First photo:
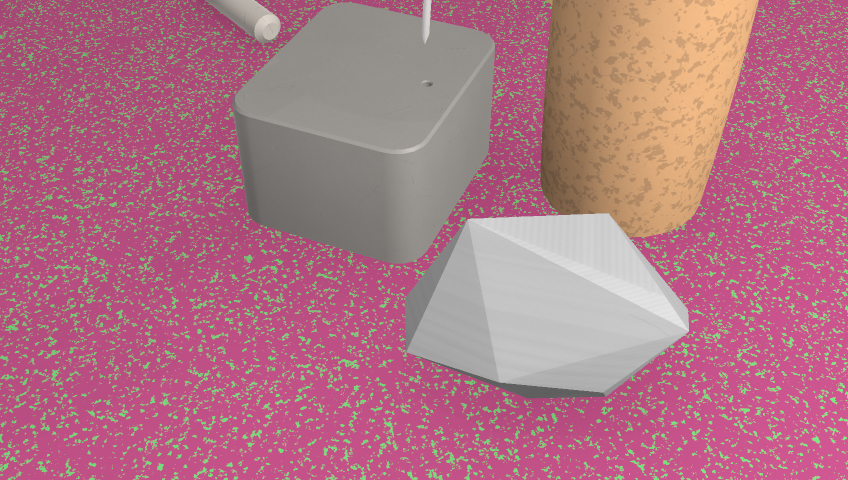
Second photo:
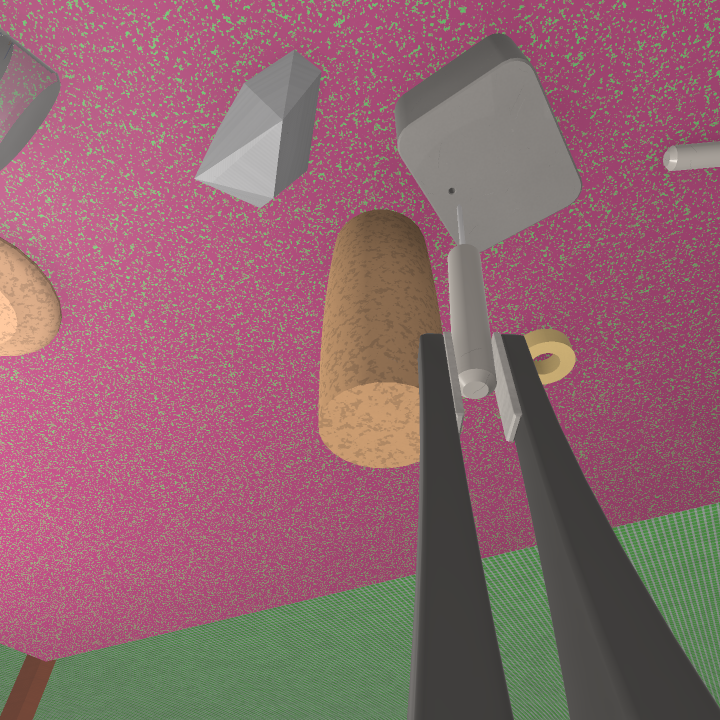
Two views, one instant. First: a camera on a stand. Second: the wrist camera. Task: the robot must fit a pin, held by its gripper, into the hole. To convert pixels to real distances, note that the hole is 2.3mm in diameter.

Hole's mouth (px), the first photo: [427, 83]
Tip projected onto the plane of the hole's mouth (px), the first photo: [424, 81]
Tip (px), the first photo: [424, 43]
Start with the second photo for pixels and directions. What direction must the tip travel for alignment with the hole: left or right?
Left
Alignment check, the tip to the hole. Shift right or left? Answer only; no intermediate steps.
Left
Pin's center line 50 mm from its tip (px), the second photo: [466, 286]
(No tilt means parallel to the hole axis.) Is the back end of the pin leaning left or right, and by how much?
Left, 4.2°
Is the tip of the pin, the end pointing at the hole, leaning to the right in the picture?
Yes
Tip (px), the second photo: [459, 204]
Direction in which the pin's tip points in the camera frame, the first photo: [-0.05, 0.70, 0.71]
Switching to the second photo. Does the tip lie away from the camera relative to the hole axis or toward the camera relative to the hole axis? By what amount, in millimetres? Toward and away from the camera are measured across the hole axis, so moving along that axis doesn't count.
0 mm
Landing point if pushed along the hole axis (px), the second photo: [455, 191]
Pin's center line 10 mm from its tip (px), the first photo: [427, 6]
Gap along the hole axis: 10 mm
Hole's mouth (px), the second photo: [452, 191]
